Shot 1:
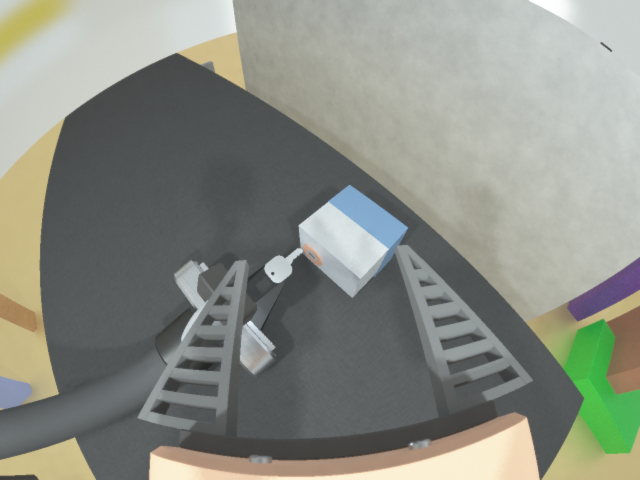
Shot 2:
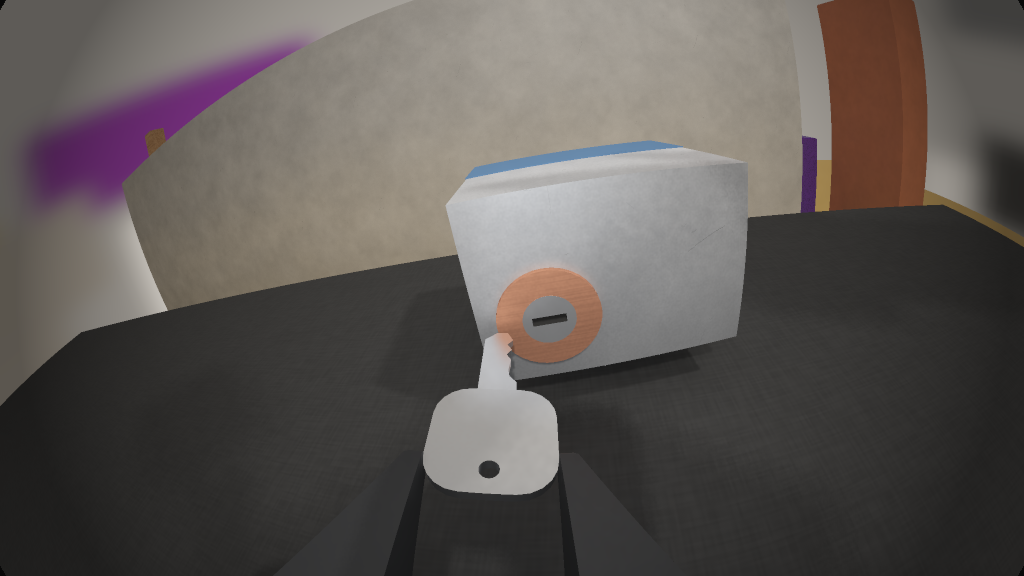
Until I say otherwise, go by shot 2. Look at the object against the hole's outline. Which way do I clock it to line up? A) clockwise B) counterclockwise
B
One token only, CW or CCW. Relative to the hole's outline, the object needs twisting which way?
CCW
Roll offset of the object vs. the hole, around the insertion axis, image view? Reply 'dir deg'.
cw 11
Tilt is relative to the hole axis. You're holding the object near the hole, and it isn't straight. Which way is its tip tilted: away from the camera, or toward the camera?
toward
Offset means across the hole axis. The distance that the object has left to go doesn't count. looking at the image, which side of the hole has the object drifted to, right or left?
left
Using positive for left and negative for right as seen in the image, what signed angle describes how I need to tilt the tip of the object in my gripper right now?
3°
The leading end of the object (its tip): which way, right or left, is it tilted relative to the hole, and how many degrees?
Right, 3°
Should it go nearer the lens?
Yes
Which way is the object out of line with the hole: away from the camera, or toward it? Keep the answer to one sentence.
It is out of line away from the camera.
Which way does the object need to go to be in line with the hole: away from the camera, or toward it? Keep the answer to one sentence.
It needs to go toward the camera.
